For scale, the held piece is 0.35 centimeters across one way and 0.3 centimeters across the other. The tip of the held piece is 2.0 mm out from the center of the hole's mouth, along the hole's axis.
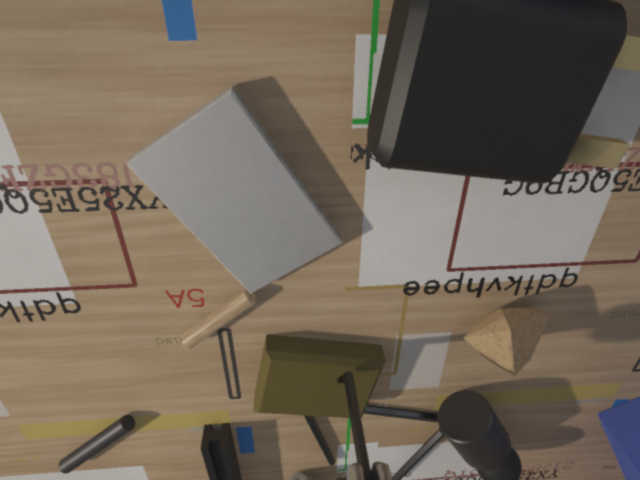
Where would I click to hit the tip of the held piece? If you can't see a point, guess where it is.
(348, 374)
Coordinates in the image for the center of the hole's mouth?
(343, 380)
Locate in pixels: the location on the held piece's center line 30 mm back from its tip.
(363, 463)
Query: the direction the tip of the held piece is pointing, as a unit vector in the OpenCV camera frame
[-0.08, -0.52, 0.85]
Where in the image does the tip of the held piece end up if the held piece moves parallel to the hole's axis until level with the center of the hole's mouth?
(347, 369)
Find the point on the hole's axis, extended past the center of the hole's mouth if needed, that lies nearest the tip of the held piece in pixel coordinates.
(344, 385)
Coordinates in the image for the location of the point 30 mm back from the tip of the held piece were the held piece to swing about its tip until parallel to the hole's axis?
(363, 464)
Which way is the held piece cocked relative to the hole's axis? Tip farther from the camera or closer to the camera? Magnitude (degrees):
farther, 1 degree
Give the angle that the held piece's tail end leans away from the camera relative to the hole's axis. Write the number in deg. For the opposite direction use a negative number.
-1
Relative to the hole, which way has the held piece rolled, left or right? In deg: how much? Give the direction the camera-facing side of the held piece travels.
Hard to tell from this view: somewhere between 30 degrees left and 5 degrees right. I'd look again from closer, or from another side.
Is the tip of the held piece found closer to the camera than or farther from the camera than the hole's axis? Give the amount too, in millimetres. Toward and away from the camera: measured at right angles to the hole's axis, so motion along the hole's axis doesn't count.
closer, 5.0 mm
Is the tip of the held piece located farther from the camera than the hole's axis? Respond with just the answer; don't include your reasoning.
no
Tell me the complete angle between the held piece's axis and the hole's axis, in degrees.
1 degree
